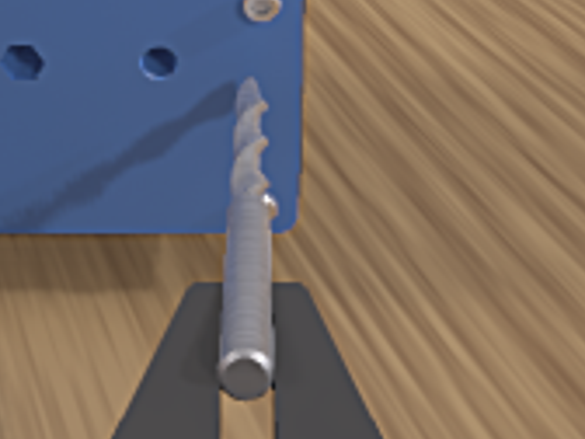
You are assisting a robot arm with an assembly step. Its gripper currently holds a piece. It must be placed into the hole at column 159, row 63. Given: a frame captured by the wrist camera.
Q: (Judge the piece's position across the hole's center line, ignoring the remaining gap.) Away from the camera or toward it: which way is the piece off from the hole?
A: away
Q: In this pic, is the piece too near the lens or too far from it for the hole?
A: Too far
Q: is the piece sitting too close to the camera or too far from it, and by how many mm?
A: too far from the camera, 1.4 mm
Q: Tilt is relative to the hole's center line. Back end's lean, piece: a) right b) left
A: b
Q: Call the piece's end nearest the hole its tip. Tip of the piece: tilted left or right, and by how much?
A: Right by 2°
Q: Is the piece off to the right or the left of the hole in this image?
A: The right
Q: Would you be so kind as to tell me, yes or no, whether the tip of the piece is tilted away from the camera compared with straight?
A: Yes
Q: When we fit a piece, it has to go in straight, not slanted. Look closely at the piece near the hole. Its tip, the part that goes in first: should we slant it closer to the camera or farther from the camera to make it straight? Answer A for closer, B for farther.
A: A
